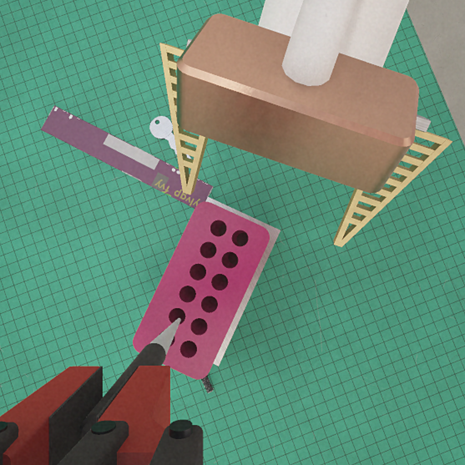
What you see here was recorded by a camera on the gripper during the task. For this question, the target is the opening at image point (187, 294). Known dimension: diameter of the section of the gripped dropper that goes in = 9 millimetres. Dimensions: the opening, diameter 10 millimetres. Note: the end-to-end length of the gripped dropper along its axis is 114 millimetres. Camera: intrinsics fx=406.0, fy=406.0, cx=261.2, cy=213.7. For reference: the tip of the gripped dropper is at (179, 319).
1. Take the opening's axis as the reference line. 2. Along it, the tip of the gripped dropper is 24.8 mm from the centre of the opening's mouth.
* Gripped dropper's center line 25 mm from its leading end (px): (169, 333)
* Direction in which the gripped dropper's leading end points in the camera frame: [-0.02, 0.00, 1.00]
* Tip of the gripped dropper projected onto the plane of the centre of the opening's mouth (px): (187, 312)
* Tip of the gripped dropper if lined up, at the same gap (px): (179, 299)
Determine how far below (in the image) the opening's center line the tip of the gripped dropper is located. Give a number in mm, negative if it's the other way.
10.5
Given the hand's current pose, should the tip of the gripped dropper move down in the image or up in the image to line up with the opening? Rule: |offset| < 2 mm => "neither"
Up
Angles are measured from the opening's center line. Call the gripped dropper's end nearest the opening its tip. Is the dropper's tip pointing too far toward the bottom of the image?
No
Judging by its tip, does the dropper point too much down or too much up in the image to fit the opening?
up
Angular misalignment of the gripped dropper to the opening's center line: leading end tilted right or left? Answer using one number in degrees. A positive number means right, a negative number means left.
-1
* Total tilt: 4°
